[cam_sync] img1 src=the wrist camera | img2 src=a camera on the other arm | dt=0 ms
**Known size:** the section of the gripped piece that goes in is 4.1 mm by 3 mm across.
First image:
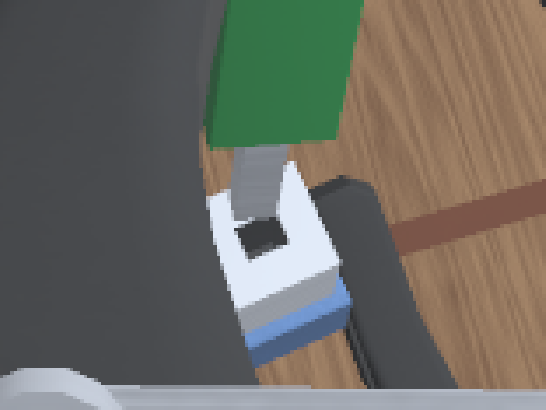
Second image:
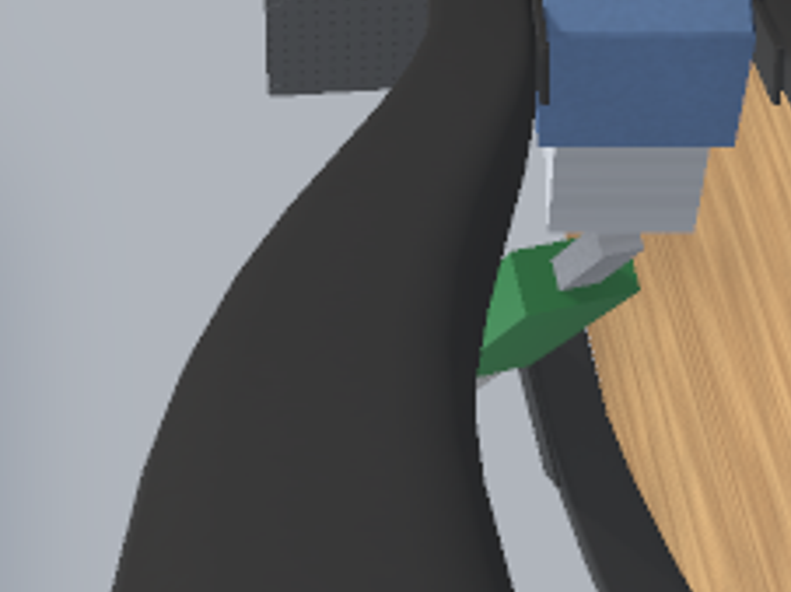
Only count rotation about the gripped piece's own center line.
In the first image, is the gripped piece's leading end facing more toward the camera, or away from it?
away
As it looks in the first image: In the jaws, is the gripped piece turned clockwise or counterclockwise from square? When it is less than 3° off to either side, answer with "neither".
counterclockwise
